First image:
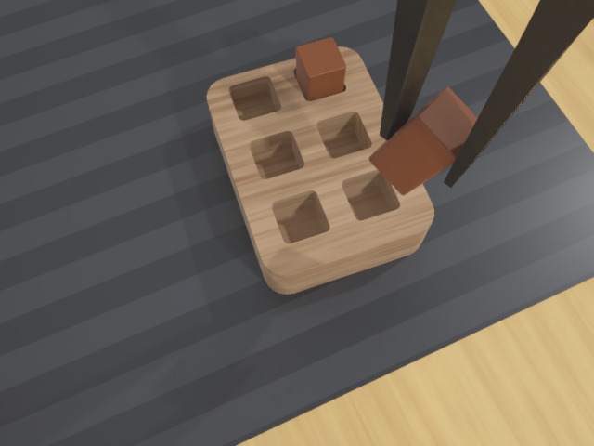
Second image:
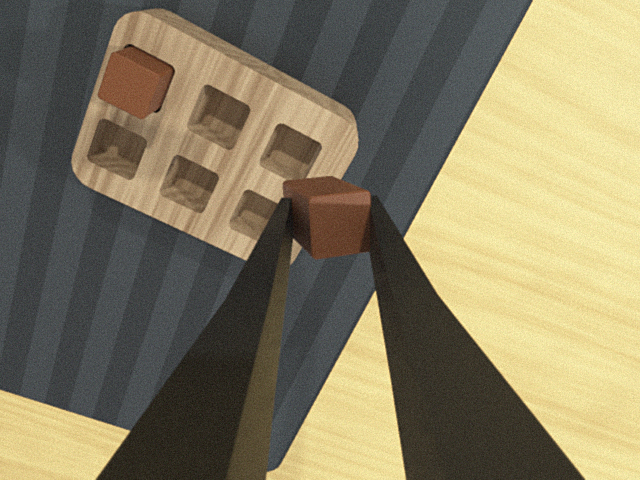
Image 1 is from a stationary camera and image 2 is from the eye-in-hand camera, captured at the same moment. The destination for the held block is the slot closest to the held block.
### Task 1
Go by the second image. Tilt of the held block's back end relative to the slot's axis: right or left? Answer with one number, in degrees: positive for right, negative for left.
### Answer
16
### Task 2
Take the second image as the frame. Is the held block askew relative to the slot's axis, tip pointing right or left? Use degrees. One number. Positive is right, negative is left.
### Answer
-16
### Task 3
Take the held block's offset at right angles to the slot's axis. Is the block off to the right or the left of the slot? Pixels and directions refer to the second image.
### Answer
It's off to the right.
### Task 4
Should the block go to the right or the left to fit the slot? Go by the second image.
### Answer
It should go to the left.
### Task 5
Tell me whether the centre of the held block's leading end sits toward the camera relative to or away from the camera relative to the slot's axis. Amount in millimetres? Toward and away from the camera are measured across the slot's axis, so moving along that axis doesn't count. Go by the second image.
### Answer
Away, 1.8 mm
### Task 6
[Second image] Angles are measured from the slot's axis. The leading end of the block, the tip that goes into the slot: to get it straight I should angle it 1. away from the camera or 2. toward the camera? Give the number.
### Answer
2
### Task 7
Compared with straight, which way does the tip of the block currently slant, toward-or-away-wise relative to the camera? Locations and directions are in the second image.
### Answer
Away from the camera
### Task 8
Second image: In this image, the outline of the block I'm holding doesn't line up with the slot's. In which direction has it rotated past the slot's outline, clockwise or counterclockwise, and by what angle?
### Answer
Counterclockwise, 29°.
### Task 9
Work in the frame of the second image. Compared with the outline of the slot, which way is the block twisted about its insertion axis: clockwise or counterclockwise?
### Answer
It's twisted counterclockwise.
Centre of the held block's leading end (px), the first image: (399, 163)
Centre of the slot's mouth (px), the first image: (370, 194)
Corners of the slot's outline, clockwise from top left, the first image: (339, 181), (383, 167), (402, 207), (357, 222)
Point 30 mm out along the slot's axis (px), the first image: (380, 155)
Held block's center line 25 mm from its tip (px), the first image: (443, 129)
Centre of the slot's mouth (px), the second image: (290, 154)
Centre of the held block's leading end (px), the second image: (310, 204)
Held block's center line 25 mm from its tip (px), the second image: (336, 221)
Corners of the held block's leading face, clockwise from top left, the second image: (281, 180), (334, 175), (336, 227), (285, 234)
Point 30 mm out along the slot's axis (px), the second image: (282, 181)
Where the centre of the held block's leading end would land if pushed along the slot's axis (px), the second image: (314, 164)
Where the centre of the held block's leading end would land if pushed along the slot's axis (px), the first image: (382, 215)
